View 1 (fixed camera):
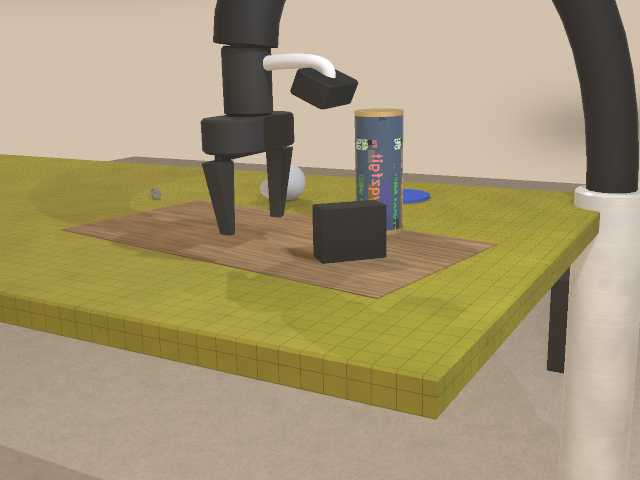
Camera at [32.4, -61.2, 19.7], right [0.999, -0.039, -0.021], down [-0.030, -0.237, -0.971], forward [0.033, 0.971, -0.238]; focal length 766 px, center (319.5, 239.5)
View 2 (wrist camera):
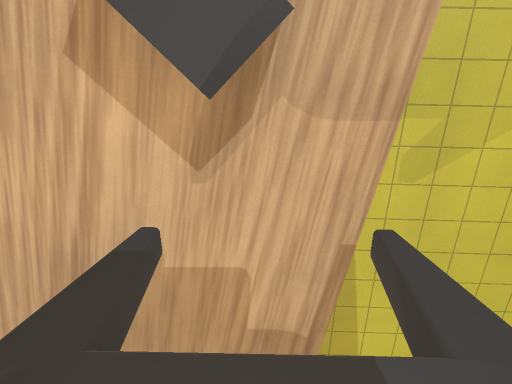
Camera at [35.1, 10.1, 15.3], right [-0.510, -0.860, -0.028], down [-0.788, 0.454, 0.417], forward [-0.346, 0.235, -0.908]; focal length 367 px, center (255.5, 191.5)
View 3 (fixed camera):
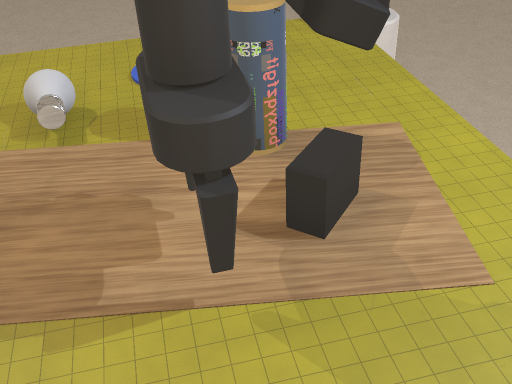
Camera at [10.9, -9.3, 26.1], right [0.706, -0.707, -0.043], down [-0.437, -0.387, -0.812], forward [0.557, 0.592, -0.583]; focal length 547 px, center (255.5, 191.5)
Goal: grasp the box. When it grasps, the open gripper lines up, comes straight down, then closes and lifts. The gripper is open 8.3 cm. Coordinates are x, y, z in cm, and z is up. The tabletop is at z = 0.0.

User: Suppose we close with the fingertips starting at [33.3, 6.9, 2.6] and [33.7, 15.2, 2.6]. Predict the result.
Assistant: It slips out as the fingers close.
